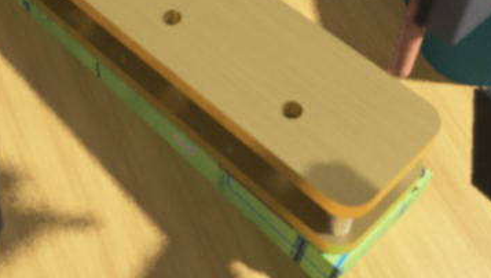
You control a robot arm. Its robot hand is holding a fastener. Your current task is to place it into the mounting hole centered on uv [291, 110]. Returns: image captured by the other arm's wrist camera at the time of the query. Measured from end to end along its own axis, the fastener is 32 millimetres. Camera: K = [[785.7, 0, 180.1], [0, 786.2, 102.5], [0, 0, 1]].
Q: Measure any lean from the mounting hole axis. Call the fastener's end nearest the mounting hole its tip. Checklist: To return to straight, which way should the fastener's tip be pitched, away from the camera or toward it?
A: The tip should be pitched 3° toward the camera.
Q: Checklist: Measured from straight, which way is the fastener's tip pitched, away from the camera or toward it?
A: The tip is pitched 3° away from the camera.
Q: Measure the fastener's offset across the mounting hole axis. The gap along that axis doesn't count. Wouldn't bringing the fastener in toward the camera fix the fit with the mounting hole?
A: No
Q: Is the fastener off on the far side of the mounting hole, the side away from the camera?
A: No
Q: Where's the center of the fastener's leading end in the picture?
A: (398, 69)
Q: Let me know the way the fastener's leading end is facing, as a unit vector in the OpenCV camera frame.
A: [0.05, 0.52, 0.85]
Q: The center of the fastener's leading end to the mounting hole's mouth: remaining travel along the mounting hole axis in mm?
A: 39 mm
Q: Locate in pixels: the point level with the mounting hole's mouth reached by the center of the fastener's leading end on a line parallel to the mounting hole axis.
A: (366, 174)
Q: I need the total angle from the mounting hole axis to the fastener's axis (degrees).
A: 3
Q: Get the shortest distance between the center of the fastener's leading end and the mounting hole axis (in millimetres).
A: 23
